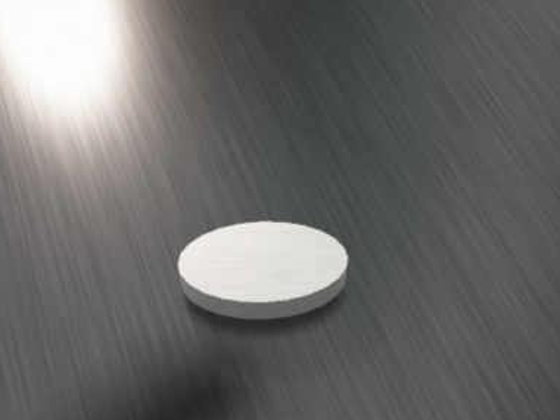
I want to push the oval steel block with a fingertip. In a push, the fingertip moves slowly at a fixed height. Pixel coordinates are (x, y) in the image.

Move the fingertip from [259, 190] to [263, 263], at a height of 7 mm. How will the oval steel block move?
It slides along with almost no turn.
